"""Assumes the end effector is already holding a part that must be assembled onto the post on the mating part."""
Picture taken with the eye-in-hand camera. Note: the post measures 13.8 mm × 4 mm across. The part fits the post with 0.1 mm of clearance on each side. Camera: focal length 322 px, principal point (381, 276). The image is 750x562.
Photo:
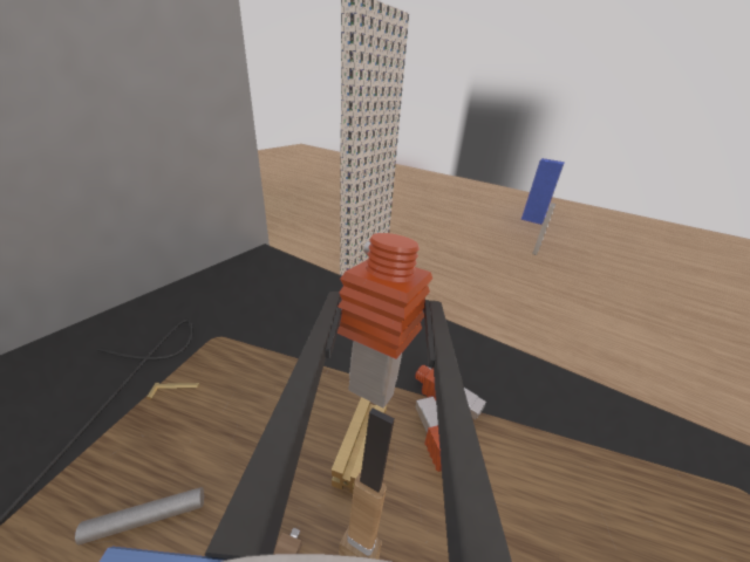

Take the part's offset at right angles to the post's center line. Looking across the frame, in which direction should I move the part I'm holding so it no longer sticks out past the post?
To the right.

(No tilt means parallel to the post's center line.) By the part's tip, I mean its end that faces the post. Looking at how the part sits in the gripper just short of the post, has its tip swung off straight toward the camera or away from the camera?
Its tip has swung 2° toward the camera.

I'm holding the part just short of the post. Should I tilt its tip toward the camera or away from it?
Away from the camera.

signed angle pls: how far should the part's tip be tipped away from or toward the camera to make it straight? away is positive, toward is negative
+2°

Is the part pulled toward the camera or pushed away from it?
pushed

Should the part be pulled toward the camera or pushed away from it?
pulled

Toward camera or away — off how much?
5 mm away from the camera.

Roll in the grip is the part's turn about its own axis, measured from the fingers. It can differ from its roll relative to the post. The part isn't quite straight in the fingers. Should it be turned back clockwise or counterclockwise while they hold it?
It should be turned back counterclockwise, 25 degrees.

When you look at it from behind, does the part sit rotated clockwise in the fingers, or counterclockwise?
clockwise

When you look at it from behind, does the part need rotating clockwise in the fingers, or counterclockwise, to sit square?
counterclockwise
